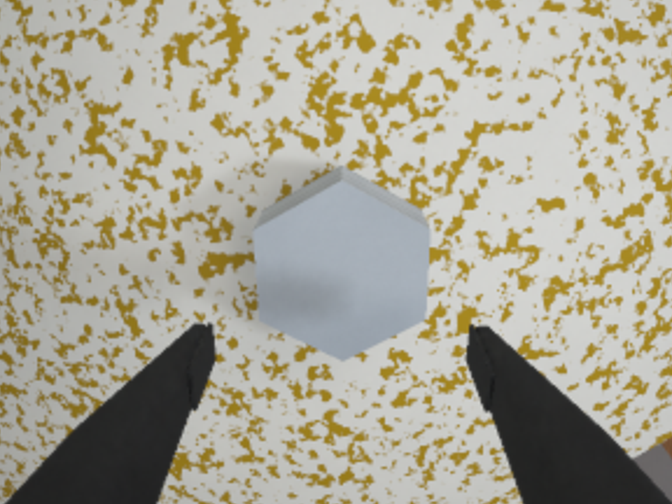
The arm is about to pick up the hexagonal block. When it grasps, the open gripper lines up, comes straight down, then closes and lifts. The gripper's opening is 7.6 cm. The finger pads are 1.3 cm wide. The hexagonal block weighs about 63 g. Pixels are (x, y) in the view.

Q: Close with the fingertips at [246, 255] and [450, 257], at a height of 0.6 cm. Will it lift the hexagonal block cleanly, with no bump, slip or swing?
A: Yes.
